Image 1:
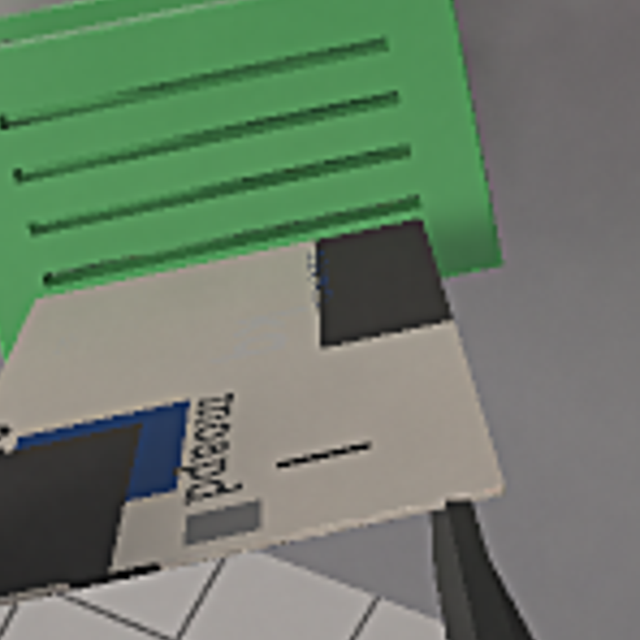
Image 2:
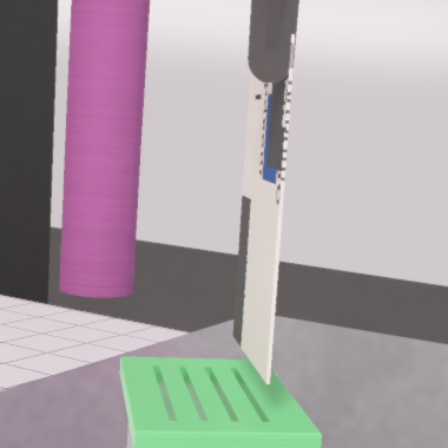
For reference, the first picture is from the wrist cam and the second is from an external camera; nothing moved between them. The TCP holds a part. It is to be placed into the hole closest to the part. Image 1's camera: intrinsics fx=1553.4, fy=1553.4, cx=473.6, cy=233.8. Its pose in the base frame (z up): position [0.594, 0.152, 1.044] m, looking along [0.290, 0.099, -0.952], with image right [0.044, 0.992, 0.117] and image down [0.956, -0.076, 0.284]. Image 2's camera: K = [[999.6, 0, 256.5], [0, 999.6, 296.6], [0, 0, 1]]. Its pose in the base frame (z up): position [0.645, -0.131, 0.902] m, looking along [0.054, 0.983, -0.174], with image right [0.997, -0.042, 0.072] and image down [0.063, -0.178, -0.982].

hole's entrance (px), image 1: [233, 241]
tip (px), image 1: [231, 260]
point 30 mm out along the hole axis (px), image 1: [226, 309]
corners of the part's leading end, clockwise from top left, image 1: [46, 296], [412, 218], [413, 225], [48, 302]
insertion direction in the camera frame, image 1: [-0.12, -0.28, 0.95]
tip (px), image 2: [249, 358]
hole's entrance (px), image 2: [247, 391]
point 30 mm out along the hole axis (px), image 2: [255, 286]
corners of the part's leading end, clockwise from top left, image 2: [233, 337], [236, 337], [268, 383], [265, 382]
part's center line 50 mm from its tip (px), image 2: [262, 178]
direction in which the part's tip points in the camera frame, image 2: [-0.07, 0.98, 0.18]
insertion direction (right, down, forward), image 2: [-0.07, 0.98, 0.17]
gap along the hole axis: 10 mm
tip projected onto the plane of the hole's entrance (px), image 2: [247, 391]
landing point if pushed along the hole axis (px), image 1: [233, 240]
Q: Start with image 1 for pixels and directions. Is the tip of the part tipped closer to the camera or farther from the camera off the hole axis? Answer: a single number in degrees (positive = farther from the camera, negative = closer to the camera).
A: 0.2
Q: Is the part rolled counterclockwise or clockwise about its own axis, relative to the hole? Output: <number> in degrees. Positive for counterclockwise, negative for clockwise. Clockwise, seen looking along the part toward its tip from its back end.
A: 0.0
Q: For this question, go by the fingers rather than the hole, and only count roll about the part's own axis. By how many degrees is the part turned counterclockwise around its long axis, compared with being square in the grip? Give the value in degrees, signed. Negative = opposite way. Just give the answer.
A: 12.1
